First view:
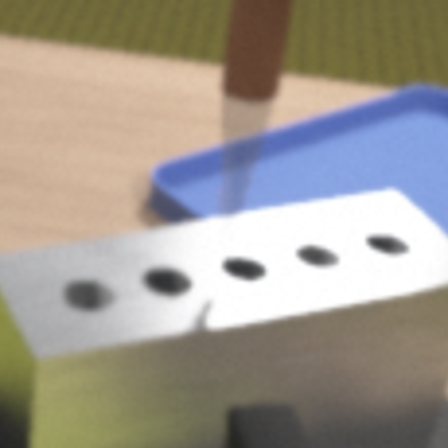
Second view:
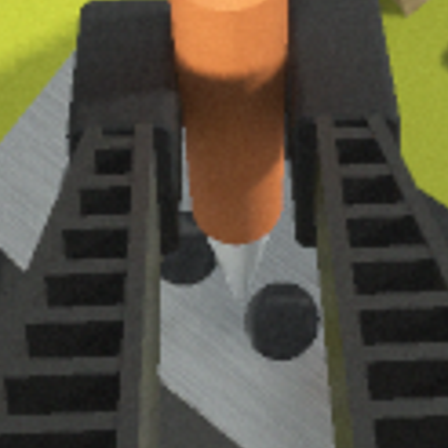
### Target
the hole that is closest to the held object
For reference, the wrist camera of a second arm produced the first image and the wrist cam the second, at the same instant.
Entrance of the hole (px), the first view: (244, 268)
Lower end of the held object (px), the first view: (224, 254)
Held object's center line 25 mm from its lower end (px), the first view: (240, 150)
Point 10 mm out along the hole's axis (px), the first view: (251, 233)
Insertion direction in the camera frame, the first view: [-0.05, 0.82, 0.57]
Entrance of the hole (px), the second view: (281, 320)
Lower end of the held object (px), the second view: (240, 292)
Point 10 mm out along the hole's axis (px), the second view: (271, 306)
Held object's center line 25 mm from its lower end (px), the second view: (238, 235)
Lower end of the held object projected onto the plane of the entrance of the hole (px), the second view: (246, 300)
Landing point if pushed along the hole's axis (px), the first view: (221, 274)
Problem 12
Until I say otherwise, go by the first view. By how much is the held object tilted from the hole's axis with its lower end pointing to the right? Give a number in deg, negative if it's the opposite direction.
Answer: 1.6
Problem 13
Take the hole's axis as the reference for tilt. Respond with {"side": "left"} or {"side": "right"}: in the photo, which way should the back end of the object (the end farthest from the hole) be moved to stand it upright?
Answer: {"side": "right"}
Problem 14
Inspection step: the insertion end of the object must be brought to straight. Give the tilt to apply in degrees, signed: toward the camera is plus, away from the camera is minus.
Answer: -10.1°
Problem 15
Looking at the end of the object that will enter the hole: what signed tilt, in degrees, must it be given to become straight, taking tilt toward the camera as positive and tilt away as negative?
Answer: -10.1°
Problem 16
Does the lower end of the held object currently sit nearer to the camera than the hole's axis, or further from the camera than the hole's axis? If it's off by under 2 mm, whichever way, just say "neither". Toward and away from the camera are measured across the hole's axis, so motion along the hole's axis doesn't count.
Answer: Nearer
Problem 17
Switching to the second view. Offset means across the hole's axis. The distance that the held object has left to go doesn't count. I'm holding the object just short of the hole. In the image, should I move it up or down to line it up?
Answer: down
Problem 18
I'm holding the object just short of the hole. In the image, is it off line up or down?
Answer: up
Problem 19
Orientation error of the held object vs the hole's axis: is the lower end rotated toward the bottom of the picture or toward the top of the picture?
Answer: Down
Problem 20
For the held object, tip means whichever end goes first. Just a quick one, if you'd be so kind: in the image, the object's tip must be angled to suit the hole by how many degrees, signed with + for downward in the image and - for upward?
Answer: -4.8°
